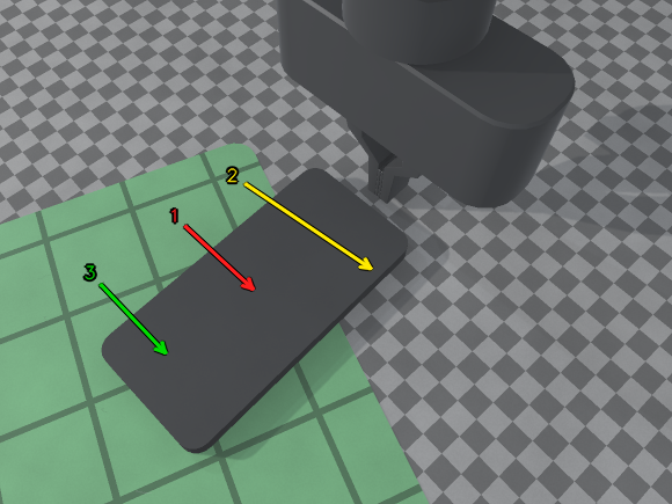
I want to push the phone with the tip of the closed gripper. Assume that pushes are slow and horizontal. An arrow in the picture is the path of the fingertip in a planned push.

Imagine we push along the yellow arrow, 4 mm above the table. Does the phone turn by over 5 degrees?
Yes.
